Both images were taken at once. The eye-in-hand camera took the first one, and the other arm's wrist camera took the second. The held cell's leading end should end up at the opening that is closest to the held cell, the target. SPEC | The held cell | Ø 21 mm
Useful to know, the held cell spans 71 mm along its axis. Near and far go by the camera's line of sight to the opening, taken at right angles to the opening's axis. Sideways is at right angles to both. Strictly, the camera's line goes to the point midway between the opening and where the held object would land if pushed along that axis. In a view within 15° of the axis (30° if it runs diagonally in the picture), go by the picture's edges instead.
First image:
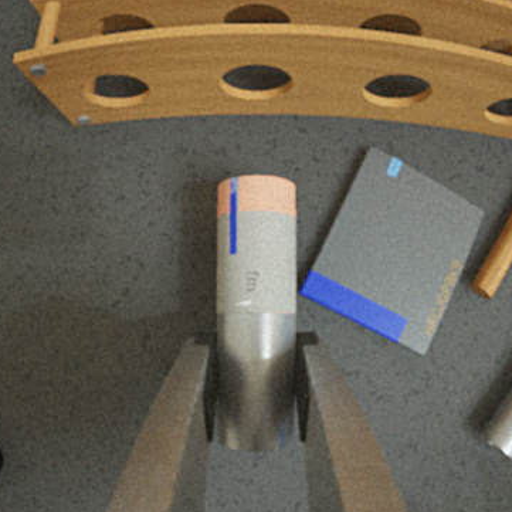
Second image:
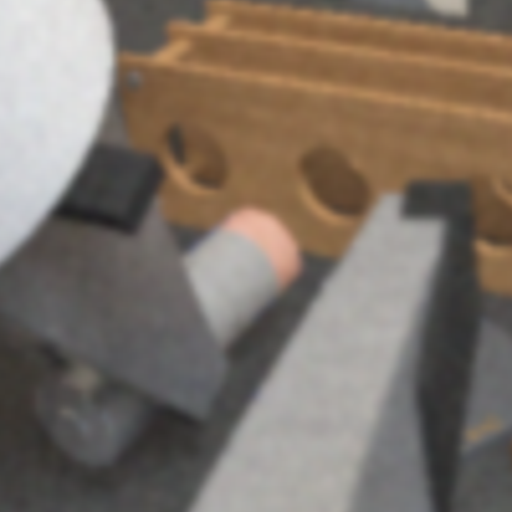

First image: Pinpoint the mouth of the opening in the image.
(256, 83)

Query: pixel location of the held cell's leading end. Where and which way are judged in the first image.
(256, 186)

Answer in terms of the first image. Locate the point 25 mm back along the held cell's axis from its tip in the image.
(256, 276)

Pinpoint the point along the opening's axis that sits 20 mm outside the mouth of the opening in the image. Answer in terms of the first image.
(256, 142)

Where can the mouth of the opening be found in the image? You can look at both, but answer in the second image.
(332, 185)

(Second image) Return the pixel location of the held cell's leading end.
(261, 249)

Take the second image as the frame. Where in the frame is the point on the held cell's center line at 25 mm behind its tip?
(200, 305)

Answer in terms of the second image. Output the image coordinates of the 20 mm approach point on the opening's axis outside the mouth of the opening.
(290, 223)

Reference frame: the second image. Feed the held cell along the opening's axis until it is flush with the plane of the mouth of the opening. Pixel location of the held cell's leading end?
(332, 185)

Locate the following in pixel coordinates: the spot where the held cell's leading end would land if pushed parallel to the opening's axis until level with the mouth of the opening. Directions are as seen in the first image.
(256, 83)
